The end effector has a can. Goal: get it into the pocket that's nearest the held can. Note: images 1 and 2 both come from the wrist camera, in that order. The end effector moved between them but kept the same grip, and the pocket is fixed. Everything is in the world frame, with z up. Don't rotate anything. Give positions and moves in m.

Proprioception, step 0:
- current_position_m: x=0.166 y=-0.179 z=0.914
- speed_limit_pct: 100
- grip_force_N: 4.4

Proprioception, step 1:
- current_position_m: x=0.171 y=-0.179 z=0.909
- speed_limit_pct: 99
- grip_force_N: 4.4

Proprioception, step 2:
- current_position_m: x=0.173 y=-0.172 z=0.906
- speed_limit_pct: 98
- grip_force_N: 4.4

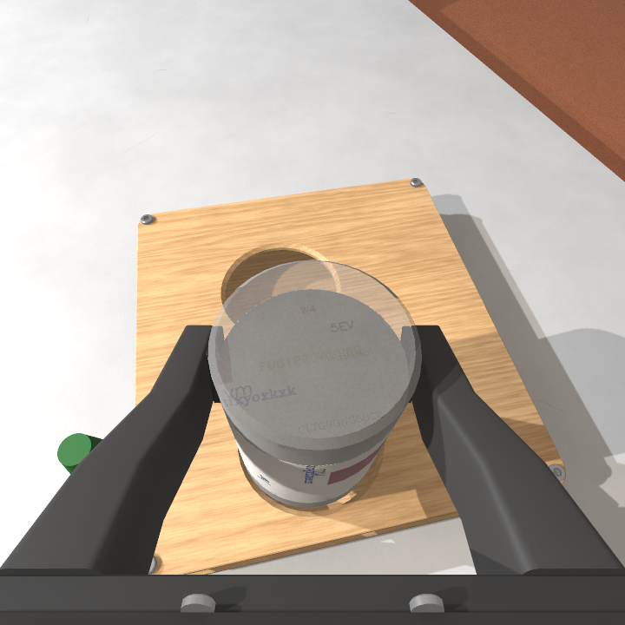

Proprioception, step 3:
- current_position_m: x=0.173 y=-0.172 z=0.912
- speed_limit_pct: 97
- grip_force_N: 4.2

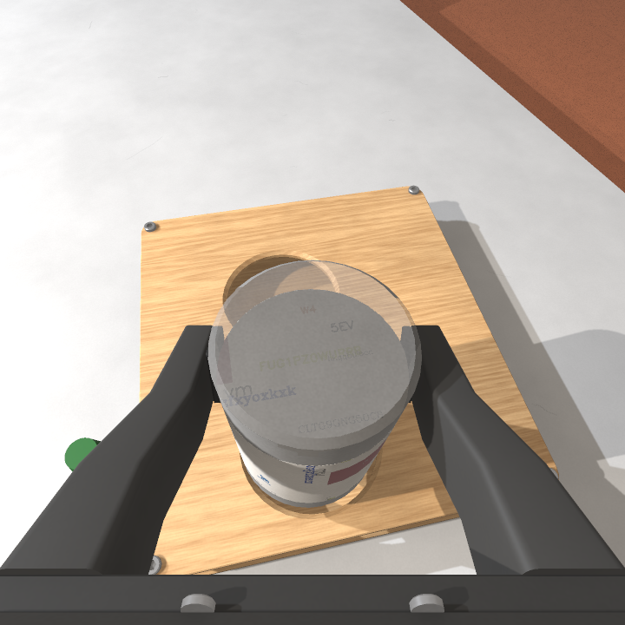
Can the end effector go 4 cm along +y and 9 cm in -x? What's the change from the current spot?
x=-0.090 y=0.040 z=0.000
